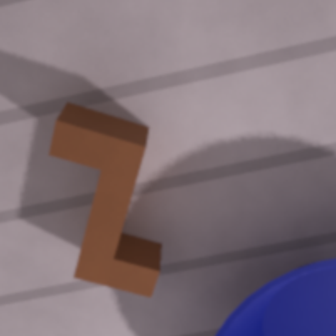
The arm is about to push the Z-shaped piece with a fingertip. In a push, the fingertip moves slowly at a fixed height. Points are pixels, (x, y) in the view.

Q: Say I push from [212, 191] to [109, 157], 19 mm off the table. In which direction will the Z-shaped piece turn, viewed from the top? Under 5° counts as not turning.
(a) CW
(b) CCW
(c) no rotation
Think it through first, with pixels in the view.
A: In the view, it goes mostly left.
The center of mass is at [110, 203]. Projected to the push's height, it's at [109, 207].
The push's line passes above the center of mass.
Pushing left, above the center of mass, turns it counterclockwise.
Answer: b
